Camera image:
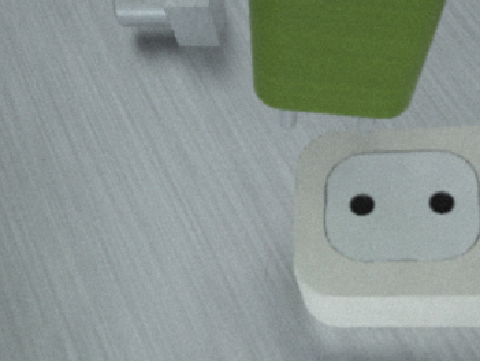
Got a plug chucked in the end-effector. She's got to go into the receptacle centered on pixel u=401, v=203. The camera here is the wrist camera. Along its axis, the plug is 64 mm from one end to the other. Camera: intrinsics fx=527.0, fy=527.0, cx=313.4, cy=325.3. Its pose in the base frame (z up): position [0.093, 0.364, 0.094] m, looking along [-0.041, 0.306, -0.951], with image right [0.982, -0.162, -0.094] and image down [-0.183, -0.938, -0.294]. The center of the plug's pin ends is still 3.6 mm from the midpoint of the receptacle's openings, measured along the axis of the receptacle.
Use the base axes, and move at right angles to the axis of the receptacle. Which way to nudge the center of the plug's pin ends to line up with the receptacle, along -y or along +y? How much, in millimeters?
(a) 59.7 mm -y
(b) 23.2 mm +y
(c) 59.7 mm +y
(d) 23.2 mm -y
d

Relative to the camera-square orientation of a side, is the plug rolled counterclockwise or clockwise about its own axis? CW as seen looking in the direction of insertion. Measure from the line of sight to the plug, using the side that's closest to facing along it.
Counterclockwise

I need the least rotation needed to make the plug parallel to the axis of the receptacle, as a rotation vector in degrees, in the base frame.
[-2, -9, 0]

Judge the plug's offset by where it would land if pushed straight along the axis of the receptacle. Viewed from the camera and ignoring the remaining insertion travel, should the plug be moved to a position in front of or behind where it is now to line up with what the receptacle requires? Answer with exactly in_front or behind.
in_front

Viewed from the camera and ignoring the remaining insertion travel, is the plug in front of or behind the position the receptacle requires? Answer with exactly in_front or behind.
behind

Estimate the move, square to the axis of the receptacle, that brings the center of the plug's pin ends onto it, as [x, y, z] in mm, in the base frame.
[14.3, -23.2, 0.0]

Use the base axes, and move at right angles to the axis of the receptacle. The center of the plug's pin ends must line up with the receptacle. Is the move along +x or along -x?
+x

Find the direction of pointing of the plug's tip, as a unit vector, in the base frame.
[-0.16, 0.04, -0.99]
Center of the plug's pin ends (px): [326, 126]
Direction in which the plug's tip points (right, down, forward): [-0.07, 0.29, 0.96]
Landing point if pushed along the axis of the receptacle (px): [327, 135]
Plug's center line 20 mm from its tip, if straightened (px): [319, 65]
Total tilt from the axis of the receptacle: 9°
